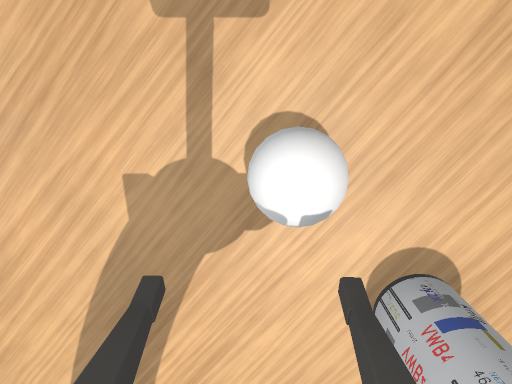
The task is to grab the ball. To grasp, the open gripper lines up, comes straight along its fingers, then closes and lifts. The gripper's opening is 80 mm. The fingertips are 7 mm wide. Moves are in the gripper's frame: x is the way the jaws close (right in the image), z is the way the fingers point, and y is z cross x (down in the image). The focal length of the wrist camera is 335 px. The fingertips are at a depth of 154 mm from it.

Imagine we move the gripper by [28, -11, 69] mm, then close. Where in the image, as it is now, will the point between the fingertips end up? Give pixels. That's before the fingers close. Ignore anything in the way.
[299, 190]

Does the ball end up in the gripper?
Yes
